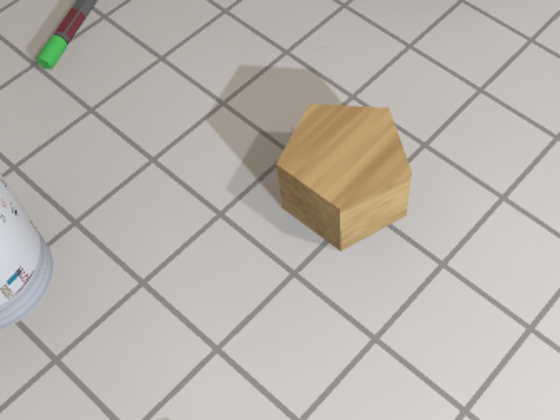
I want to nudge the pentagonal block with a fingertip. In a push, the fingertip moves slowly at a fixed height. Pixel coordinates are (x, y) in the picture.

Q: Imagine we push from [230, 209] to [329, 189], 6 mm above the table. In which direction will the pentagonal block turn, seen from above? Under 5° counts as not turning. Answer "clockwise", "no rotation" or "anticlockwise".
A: no rotation
